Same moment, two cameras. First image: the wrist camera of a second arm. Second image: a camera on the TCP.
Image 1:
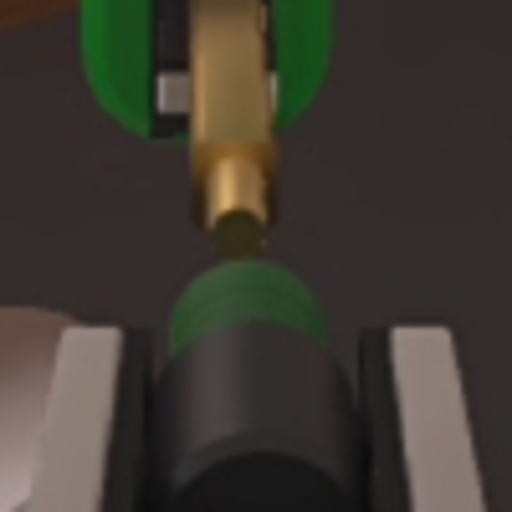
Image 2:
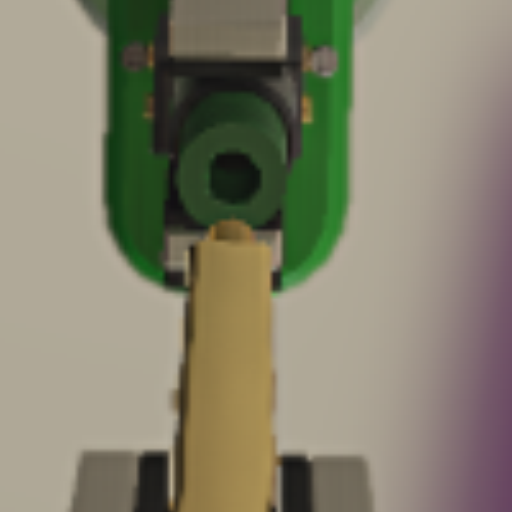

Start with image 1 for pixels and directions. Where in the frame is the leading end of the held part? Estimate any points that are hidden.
[238, 235]

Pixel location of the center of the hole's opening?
[246, 337]

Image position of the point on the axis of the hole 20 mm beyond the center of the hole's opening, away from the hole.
[238, 206]

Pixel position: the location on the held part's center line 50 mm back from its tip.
[224, 9]

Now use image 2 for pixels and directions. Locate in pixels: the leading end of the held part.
[230, 242]

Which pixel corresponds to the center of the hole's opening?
[232, 178]

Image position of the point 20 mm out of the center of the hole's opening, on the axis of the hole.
[230, 263]

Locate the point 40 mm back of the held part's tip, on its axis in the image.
[224, 476]

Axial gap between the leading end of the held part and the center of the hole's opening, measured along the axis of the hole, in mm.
15.2 mm

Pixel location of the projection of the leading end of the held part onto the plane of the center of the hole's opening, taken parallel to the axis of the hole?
[232, 180]

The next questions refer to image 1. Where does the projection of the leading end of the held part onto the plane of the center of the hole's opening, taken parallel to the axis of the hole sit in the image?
[244, 337]

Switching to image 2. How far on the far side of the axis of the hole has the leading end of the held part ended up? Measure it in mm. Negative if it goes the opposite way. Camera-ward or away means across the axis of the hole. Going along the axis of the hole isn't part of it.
0.2

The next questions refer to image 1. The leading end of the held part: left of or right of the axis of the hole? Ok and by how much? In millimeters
Left, 0.2 mm

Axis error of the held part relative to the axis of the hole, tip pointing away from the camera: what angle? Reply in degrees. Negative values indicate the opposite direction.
0
